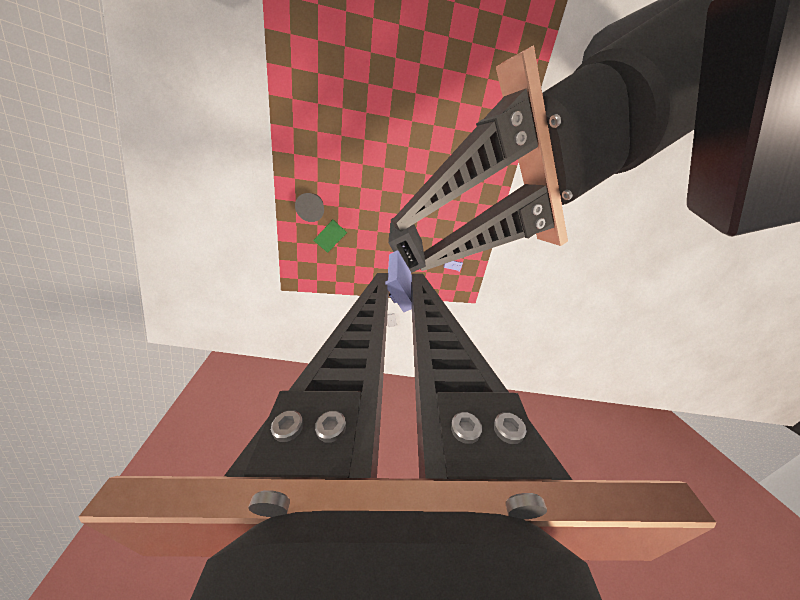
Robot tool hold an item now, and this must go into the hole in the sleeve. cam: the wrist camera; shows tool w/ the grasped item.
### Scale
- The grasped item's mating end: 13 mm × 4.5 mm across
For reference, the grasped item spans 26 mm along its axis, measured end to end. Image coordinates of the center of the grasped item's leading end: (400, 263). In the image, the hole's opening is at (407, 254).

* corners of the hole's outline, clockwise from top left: (395, 244), (406, 239), (419, 264), (409, 269)
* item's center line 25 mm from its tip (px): (400, 294)
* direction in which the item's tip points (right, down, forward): [0.00, -0.58, 0.82]
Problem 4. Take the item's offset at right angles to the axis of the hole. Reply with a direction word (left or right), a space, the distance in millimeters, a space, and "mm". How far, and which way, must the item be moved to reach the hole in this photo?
right 3 mm
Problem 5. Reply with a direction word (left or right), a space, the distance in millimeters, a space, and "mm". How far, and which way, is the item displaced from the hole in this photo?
left 3 mm
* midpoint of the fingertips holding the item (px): (399, 282)
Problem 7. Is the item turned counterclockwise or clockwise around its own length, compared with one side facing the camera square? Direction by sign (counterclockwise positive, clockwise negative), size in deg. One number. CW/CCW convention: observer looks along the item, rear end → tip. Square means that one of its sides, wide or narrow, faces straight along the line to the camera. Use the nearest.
29
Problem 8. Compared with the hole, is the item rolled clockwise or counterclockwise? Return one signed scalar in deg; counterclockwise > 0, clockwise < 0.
1
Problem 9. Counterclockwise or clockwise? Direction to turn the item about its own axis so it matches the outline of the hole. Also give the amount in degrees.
clockwise, 1°
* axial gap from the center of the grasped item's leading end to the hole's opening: 5 mm
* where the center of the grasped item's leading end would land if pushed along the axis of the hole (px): (400, 258)
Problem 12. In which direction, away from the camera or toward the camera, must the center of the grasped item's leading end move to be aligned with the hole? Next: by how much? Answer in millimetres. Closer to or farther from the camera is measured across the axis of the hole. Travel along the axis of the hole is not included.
toward, 2 mm
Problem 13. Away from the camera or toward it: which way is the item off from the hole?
away
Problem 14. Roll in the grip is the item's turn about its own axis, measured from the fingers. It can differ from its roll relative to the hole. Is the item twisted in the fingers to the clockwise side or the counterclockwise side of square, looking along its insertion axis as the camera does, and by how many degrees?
the counterclockwise side, 29 degrees
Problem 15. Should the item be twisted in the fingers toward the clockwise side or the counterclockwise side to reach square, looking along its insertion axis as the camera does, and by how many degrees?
the clockwise side, 29 degrees
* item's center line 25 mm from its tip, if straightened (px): (400, 294)
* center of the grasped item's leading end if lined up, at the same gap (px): (407, 260)
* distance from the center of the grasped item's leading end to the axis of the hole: 4 mm
